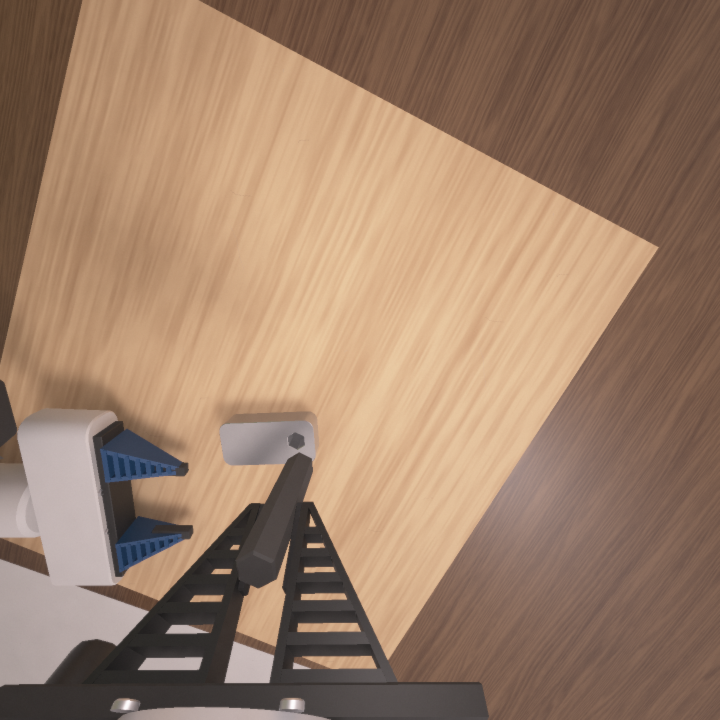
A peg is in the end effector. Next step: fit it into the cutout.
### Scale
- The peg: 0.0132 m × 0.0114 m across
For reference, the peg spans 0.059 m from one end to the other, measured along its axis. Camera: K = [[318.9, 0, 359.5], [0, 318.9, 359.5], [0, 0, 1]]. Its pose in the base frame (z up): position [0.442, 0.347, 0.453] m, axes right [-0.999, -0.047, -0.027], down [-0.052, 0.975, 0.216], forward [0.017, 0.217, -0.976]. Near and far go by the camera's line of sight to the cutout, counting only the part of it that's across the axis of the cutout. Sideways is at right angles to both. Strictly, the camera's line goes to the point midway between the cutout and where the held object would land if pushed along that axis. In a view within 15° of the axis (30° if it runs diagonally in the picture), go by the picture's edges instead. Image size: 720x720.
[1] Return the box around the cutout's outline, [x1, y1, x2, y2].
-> [287, 433, 304, 449]
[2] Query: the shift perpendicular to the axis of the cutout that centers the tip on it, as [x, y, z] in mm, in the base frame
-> [19.5, 28.5, 0.0]
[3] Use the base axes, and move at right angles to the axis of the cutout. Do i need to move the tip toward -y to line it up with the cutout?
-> No
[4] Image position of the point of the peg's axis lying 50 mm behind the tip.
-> [265, 548]
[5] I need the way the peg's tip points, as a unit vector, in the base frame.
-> [-0.01, 0.01, -1.00]
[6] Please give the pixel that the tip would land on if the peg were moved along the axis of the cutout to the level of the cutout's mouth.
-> [323, 405]
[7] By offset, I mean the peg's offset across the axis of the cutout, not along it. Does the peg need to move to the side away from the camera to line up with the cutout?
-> Yes
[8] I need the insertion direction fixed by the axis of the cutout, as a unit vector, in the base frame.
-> [0.00, 0.00, -1.00]
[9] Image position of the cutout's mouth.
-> [295, 441]
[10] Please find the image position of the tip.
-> [300, 464]
